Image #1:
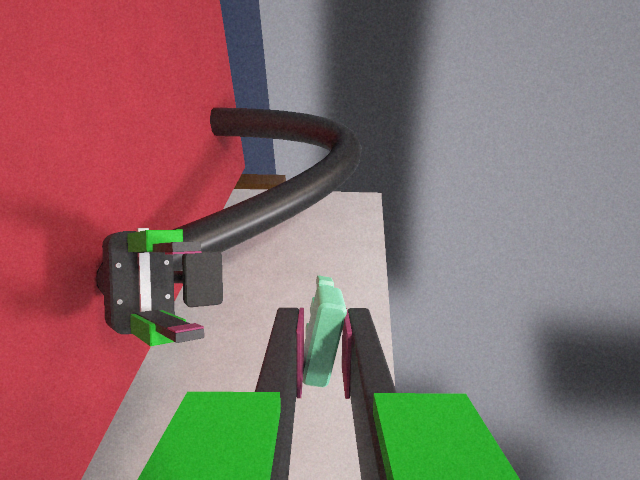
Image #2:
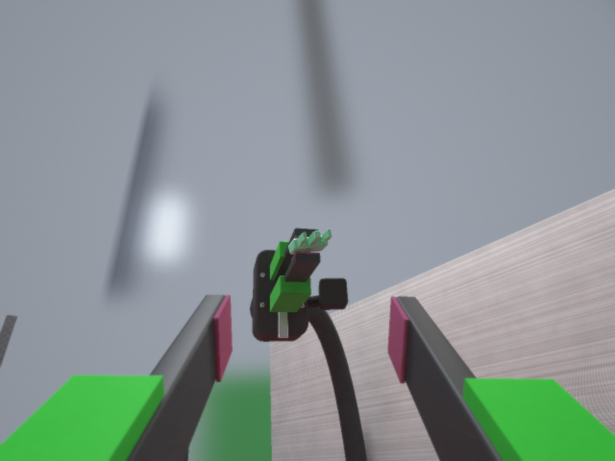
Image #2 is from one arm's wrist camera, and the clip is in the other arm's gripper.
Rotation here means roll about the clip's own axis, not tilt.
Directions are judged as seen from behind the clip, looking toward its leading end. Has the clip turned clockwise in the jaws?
Yes

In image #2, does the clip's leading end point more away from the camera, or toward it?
Toward

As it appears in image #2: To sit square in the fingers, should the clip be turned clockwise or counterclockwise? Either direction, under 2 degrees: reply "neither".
Clockwise
